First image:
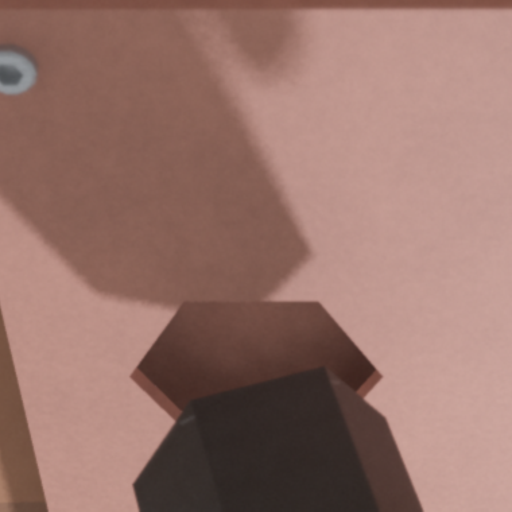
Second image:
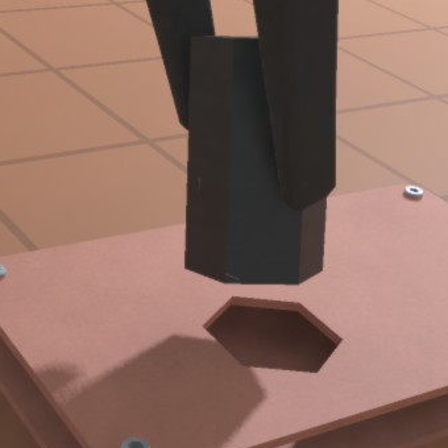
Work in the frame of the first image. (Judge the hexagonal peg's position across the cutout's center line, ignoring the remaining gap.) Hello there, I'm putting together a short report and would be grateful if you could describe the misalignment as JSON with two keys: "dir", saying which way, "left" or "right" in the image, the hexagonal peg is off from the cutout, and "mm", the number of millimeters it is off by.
{"dir": "right", "mm": 0.9}
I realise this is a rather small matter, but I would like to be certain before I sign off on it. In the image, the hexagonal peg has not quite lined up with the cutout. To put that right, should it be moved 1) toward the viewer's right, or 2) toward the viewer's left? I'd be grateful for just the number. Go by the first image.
2
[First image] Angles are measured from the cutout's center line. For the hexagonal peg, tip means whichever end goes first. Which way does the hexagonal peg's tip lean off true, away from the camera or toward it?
Toward
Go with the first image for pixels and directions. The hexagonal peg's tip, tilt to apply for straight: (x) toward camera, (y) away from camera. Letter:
y
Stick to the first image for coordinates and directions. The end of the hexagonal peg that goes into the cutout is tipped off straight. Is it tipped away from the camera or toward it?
toward
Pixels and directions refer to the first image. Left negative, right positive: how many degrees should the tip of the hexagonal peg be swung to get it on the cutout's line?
18°
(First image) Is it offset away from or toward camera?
Toward
